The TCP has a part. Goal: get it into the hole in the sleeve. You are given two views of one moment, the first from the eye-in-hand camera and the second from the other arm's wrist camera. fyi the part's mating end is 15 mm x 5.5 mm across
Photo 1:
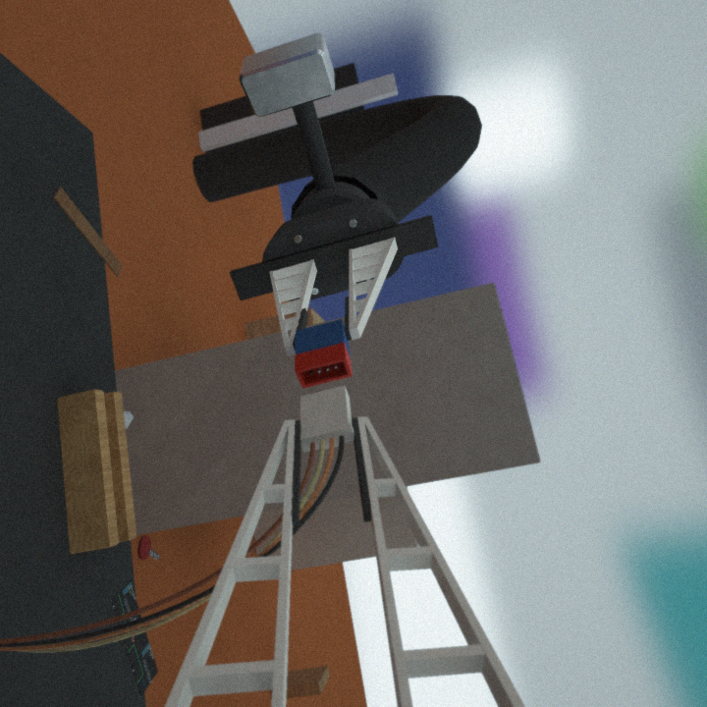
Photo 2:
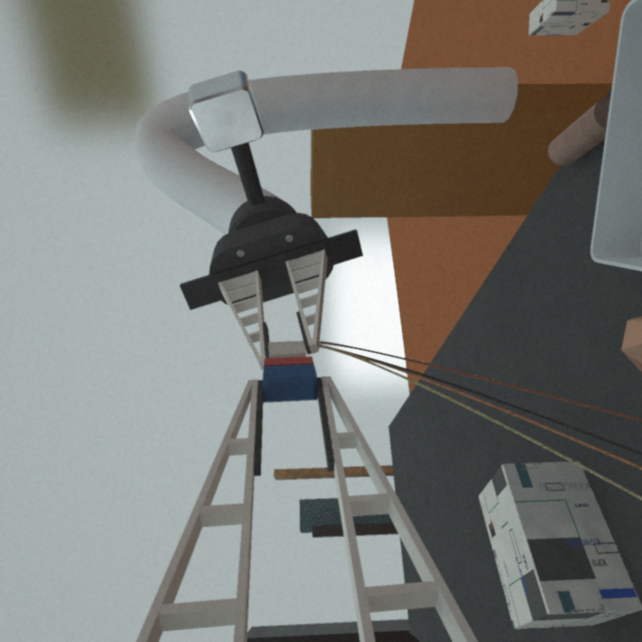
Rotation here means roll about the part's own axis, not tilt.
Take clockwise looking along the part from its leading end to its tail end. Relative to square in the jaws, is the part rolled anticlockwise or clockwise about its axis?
clockwise
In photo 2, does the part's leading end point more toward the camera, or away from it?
toward
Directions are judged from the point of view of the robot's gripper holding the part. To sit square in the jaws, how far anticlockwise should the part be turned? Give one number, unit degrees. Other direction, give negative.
-16
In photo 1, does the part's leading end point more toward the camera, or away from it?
away
